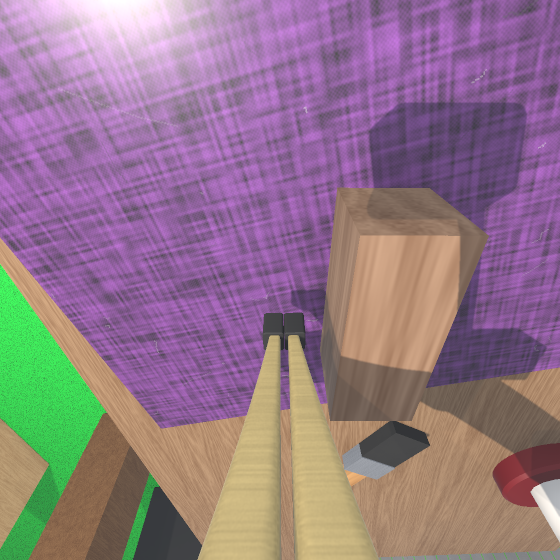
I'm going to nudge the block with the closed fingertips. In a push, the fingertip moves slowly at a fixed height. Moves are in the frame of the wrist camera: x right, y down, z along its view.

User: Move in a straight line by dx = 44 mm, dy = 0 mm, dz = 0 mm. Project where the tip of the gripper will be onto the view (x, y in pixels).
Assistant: (369, 320)

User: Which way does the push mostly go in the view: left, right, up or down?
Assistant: right

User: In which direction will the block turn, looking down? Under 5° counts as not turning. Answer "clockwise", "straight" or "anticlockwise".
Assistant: straight
